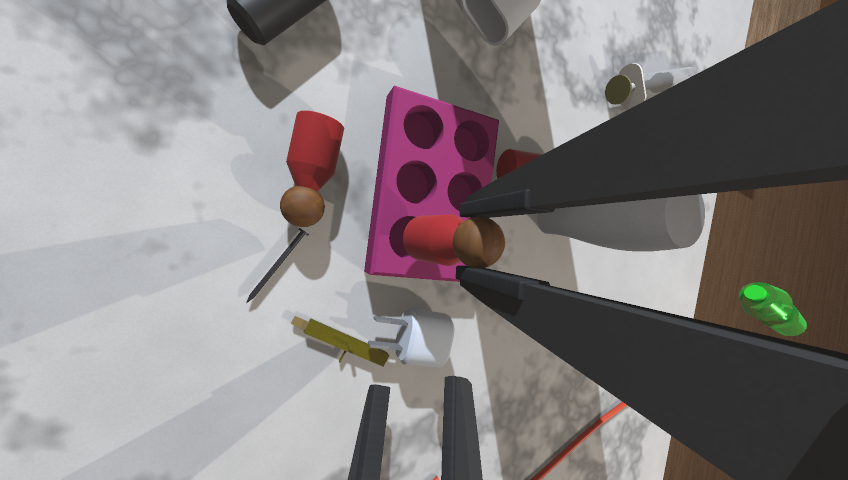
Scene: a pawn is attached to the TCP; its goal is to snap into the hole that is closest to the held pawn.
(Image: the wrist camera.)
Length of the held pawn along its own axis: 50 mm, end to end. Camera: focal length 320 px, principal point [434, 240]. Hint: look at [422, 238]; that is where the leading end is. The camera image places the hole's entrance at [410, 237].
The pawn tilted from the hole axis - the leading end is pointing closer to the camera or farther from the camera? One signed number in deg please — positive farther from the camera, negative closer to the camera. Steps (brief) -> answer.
If it were straight, the pawn would be seen about 22° from end-on
It's seen about 31° from end-on
Its tail end leans 31 - 22 = 9° farther from the camera, so its leading end points closer to the camera
Final answer: -9
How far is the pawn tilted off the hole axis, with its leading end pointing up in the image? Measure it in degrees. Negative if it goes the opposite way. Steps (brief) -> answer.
Leading end at [422, 238]
30 mm back along its center line: [461, 241]
If it were straight, that would be at [451, 240]
The difference has a component of 0.3 px down in the image
At about 2.56 px/mm, that's 0.3 / 2.56 = 0.1 mm
Its tail end leans asin(0.1 / 30) = 0° that way
Final answer: 0
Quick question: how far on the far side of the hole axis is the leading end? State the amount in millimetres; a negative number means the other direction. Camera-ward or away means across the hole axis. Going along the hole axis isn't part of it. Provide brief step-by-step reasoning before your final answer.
Leading end at [422, 238], hole at [410, 237]
Gap along the axis ≈ 12.4 mm
Pushed straight in, it lands at [413, 237]
Its miss has a component of 3.3 px farther from the camera
Scale that way ≈ 1.86 px/mm
Offset = 3.3 / 1.86 = 1.8 mm
Final answer: 1.8
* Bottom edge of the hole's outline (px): [408, 259]
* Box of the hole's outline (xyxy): [389, 215, 430, 259]
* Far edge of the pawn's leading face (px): [440, 239]
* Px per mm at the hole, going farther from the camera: 1.9
